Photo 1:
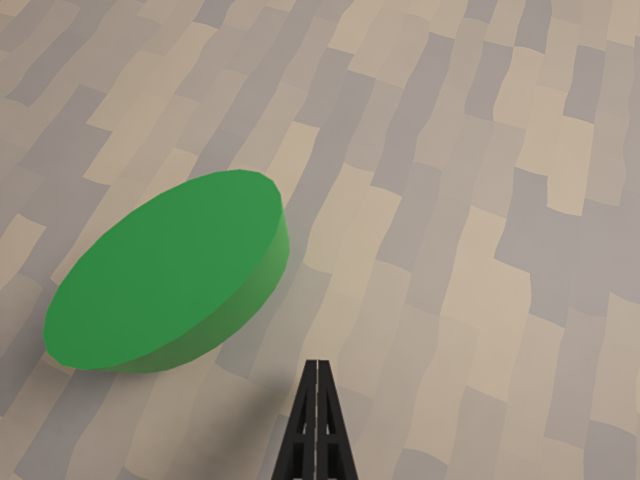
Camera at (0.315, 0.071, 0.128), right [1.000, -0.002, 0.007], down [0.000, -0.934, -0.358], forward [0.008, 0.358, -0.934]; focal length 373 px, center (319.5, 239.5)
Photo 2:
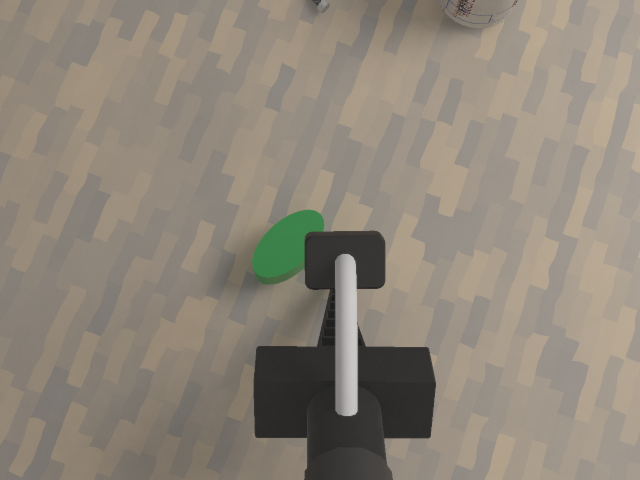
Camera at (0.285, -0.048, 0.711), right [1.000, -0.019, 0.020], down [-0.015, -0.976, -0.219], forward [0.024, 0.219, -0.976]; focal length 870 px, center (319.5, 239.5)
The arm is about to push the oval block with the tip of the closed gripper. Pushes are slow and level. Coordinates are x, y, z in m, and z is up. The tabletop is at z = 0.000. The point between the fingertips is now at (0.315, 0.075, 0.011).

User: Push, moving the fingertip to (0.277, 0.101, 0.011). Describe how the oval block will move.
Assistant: It slides along with almost no turn.

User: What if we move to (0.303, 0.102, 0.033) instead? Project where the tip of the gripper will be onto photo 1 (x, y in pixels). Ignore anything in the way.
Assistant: (272, 261)
